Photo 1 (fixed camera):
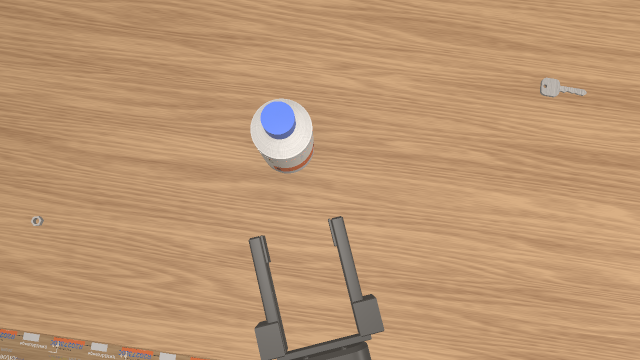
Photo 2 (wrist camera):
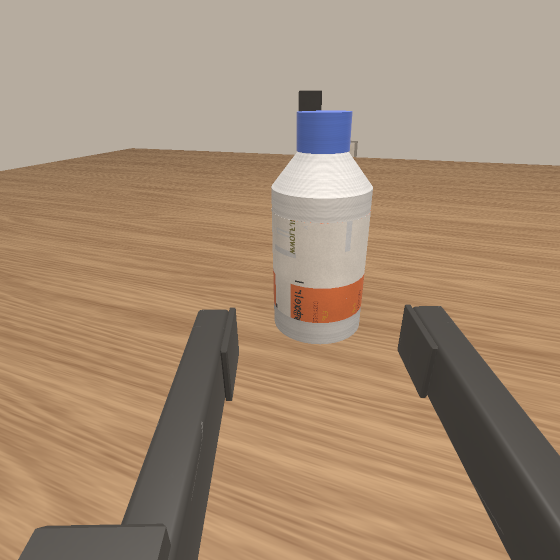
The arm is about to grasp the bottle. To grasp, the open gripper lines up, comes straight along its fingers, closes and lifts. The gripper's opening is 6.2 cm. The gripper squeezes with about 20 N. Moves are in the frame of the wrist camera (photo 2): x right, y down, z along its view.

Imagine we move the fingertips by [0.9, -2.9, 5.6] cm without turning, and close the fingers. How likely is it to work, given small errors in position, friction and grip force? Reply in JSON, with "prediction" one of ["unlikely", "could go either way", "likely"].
{"prediction": "unlikely"}
